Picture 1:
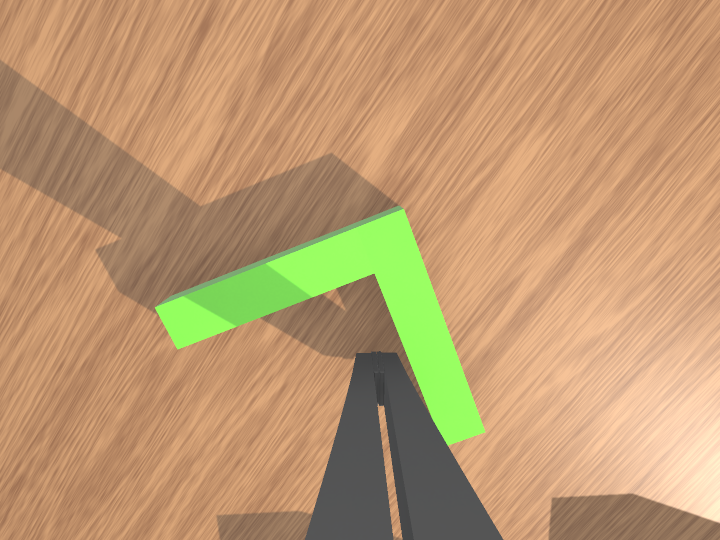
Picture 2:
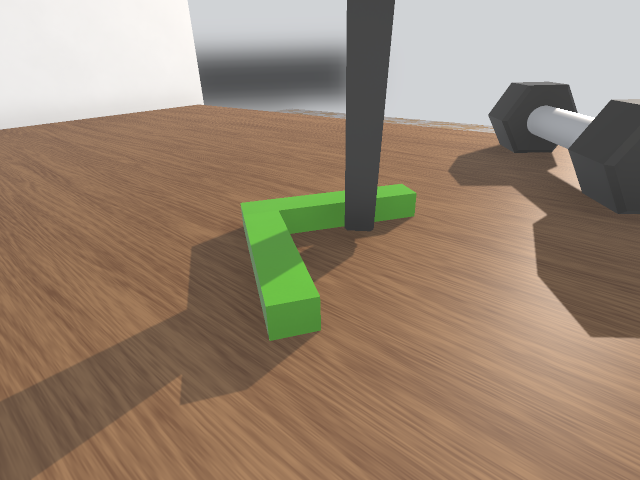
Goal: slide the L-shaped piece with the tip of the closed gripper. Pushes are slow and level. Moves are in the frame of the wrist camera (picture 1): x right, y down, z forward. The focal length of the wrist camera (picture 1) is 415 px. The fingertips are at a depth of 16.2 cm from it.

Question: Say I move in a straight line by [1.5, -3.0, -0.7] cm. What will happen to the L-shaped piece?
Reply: It slides, and turns counterclockwise by about 25° (seen from above).

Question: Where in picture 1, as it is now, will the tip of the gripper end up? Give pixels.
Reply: [415, 292]

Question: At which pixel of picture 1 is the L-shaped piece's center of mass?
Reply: [353, 310]

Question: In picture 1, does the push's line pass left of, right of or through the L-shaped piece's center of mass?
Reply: Right of it
